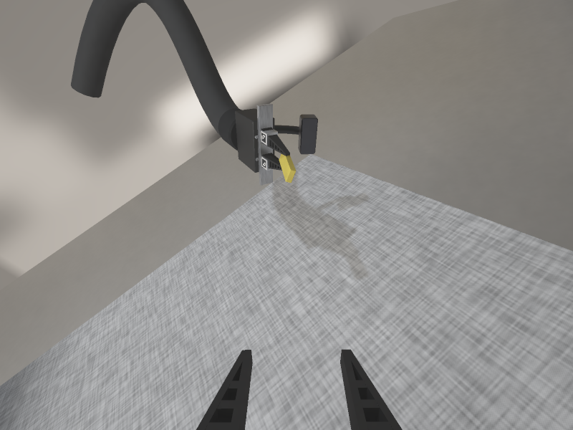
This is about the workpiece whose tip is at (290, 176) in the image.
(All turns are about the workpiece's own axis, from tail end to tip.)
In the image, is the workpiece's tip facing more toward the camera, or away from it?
Toward
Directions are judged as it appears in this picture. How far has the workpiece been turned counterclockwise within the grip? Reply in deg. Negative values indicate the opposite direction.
-18
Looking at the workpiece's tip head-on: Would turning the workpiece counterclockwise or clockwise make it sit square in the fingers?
Counterclockwise
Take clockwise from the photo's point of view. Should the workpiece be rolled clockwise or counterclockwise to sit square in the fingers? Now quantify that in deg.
18° counterclockwise
